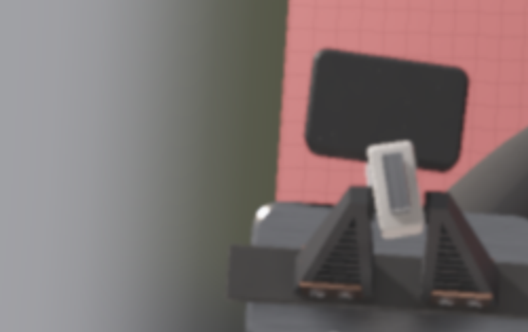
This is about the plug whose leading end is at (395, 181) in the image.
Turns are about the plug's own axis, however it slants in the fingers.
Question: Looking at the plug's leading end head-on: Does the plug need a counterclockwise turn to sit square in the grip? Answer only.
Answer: no

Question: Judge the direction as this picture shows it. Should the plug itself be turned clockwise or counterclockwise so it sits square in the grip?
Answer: clockwise
